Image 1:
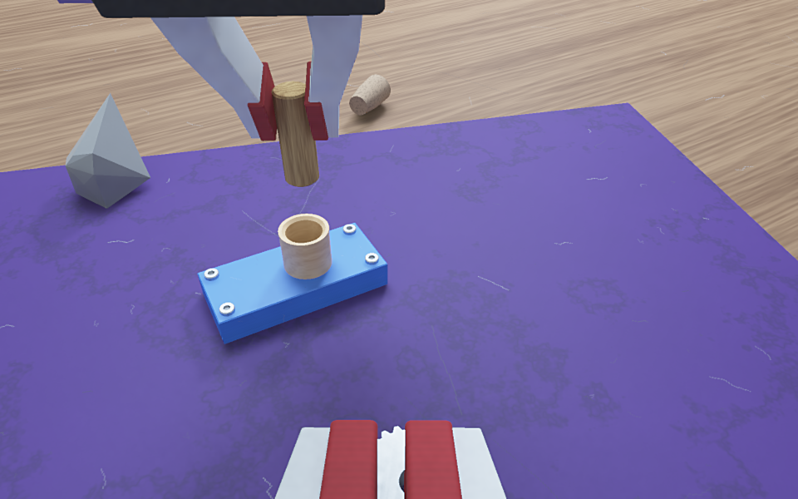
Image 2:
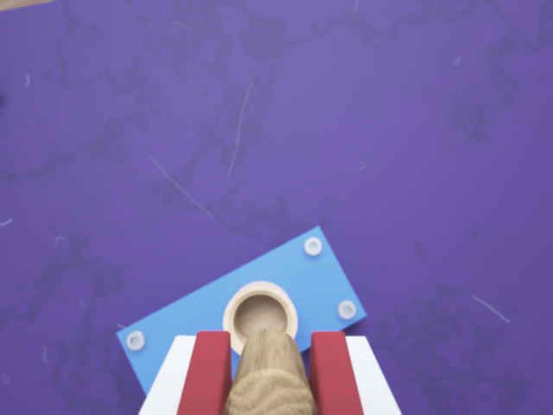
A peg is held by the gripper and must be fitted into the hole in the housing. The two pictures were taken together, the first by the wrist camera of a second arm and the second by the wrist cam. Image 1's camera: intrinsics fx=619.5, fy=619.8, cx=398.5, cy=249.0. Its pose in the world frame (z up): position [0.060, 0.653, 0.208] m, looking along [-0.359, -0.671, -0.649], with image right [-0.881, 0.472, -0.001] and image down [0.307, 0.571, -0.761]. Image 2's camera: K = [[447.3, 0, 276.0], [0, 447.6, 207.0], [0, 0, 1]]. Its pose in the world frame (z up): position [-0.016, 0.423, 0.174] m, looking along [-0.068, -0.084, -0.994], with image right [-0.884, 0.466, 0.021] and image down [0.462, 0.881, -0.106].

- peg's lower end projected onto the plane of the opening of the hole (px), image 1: (309, 234)
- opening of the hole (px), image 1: (303, 229)
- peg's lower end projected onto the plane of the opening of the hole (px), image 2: (269, 335)

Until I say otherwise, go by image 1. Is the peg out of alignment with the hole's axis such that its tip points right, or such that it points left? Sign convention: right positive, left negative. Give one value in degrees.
1
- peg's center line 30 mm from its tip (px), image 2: (270, 397)

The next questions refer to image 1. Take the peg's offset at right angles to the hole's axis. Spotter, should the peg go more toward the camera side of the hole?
No

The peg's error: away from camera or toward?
Toward the camera.
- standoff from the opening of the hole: 30 mm
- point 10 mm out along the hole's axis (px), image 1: (301, 211)
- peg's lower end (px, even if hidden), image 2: (270, 358)
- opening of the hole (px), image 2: (260, 322)
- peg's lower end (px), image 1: (302, 178)
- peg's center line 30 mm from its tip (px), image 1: (293, 112)
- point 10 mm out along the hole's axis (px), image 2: (259, 327)
